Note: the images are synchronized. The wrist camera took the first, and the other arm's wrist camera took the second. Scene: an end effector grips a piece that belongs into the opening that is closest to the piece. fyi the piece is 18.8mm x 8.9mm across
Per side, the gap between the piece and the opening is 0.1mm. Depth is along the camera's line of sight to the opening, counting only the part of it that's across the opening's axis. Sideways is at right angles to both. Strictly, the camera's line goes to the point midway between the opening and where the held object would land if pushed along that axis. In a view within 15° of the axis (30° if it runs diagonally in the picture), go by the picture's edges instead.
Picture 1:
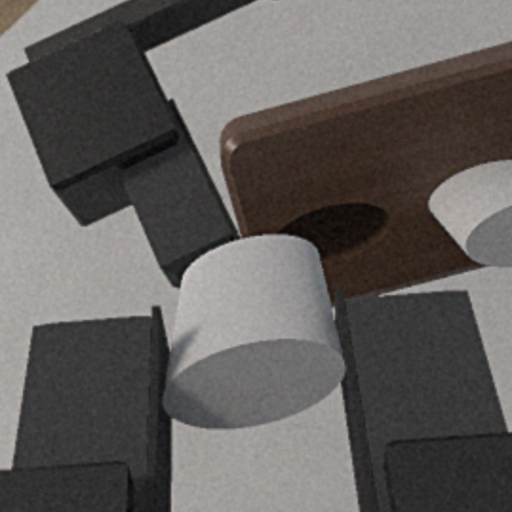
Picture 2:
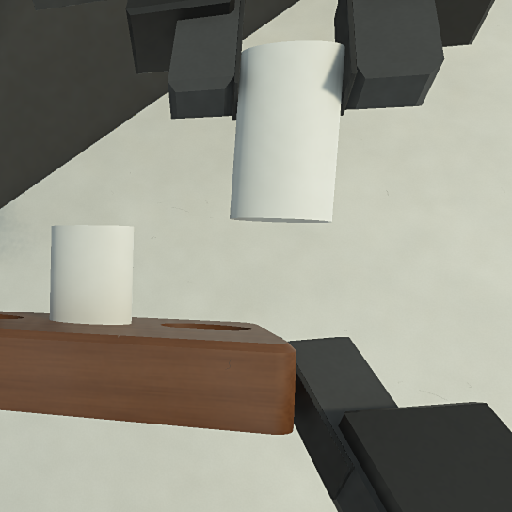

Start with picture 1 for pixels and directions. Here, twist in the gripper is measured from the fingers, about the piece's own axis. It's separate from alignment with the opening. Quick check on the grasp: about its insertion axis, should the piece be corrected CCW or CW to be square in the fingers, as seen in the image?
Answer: CW
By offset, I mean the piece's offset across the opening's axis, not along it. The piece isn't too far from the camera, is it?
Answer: No, it isn't.
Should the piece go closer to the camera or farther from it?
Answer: Farther
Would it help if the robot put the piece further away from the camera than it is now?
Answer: Yes
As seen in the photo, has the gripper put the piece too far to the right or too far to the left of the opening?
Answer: It has put it too far to the left.
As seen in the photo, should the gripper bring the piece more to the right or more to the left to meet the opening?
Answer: It should bring it more to the right.
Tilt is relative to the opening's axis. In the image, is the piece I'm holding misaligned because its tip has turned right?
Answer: Yes
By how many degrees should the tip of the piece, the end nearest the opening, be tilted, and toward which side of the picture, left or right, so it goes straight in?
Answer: 2° to the left
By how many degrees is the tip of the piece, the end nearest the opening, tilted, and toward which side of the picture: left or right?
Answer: 2° to the right
